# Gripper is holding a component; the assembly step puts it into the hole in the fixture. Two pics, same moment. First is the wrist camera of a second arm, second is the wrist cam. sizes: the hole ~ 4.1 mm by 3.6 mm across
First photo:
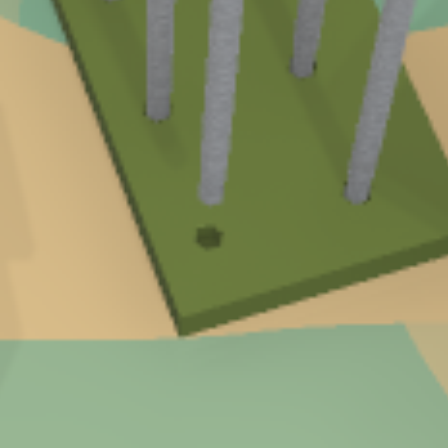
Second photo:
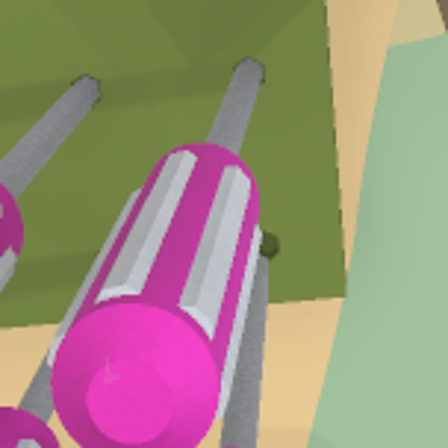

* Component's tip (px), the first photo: [211, 195]
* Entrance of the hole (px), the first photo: [208, 236]
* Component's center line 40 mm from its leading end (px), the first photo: [223, 51]
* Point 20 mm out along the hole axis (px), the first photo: [213, 171]
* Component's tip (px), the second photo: [256, 265]
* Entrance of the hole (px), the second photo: [265, 246]
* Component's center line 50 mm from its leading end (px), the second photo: [244, 379]
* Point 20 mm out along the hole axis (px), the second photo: [258, 282]
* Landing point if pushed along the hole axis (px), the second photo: [260, 245]
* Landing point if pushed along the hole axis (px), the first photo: [208, 231]

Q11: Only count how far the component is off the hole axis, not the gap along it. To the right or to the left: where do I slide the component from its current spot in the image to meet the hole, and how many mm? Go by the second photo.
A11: To the right, 0.7 mm

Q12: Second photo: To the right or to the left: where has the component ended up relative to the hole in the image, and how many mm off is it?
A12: To the left, 0.7 mm

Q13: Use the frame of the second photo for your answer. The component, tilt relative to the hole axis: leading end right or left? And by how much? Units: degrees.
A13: Left, 1°

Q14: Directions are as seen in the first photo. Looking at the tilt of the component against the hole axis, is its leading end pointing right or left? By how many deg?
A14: 0°

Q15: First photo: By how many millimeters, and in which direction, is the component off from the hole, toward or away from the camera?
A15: 0.7 mm away from the camera

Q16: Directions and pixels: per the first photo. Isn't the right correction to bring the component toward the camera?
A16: Yes
